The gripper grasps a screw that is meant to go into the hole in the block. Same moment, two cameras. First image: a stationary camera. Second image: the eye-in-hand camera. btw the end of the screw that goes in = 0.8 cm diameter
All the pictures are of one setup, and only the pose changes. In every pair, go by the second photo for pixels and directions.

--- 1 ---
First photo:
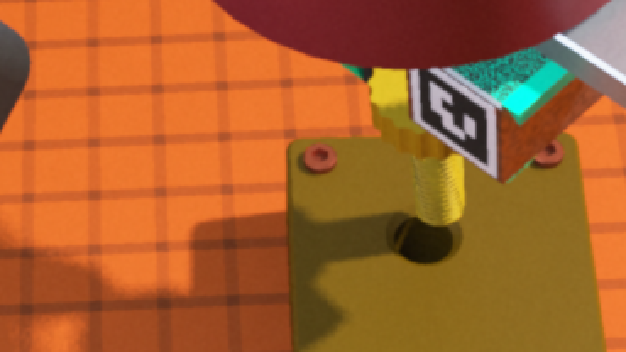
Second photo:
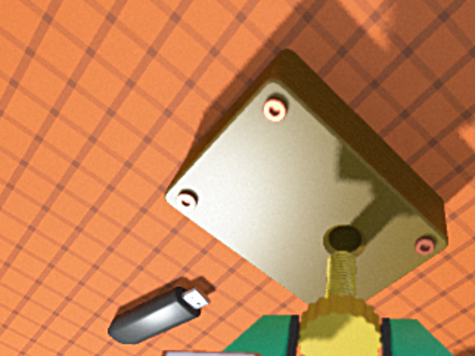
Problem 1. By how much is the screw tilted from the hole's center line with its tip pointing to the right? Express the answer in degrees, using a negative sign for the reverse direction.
-3
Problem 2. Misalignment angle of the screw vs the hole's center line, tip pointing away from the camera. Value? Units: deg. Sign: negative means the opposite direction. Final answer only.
3
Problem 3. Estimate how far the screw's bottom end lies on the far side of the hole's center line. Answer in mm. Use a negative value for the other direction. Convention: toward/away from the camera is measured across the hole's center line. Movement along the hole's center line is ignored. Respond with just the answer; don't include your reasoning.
3

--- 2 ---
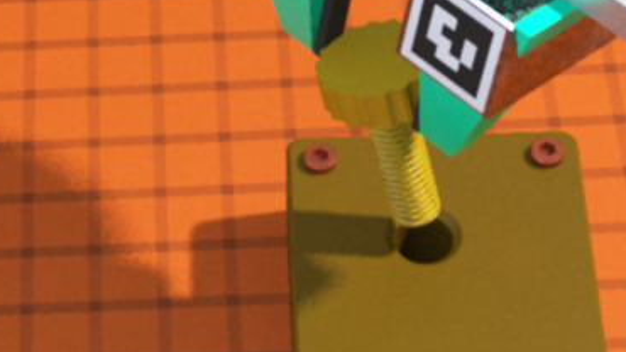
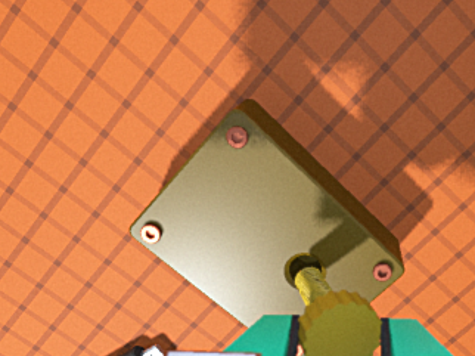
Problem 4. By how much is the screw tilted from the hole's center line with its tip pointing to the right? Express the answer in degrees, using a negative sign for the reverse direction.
-19
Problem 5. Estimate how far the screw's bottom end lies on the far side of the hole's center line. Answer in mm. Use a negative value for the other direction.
-1

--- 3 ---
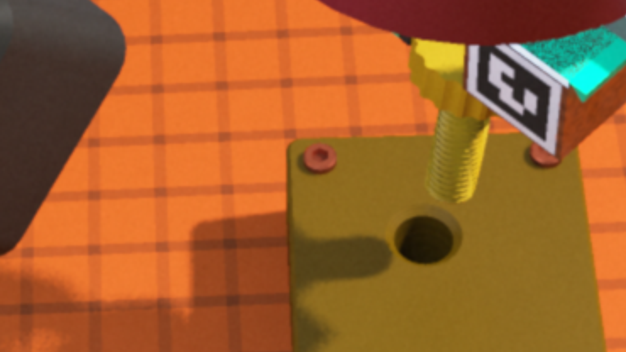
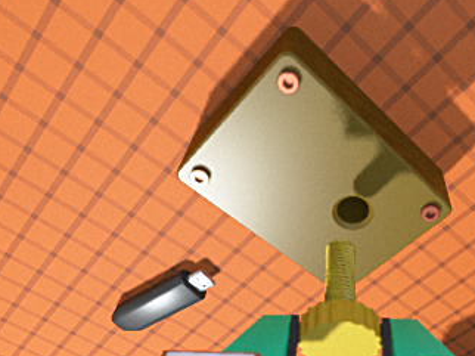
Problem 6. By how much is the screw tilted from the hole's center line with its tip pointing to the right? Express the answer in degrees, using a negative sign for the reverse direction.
0
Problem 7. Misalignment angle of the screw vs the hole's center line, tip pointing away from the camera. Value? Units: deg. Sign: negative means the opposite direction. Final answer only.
-8
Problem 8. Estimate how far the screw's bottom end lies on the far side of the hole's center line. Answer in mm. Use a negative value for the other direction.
1
